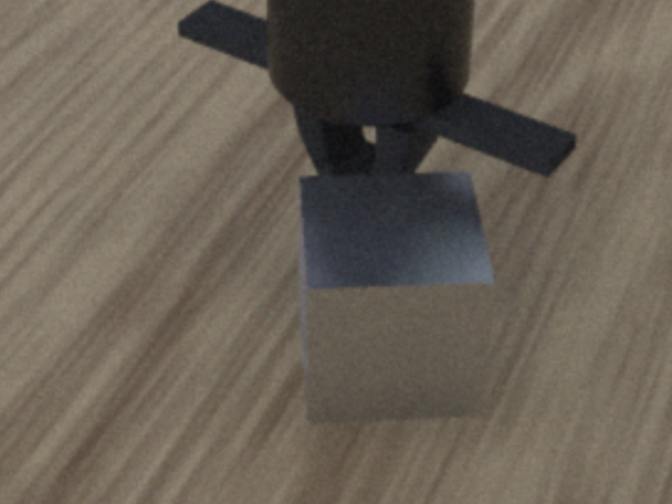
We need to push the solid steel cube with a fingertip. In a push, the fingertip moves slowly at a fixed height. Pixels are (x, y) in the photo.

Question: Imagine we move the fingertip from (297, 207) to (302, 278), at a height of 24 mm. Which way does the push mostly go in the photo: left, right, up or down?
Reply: down

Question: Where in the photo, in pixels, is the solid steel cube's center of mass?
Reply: (390, 295)

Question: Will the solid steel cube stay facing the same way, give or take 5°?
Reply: No
